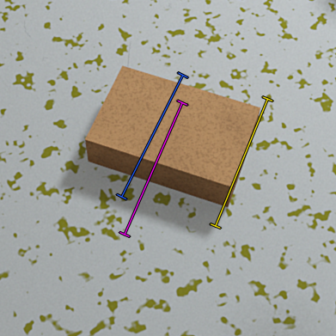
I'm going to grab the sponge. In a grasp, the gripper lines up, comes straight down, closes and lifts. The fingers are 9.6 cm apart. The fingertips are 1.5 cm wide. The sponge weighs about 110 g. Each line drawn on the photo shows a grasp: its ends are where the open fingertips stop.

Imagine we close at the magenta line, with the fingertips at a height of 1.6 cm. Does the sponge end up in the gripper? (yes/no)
no
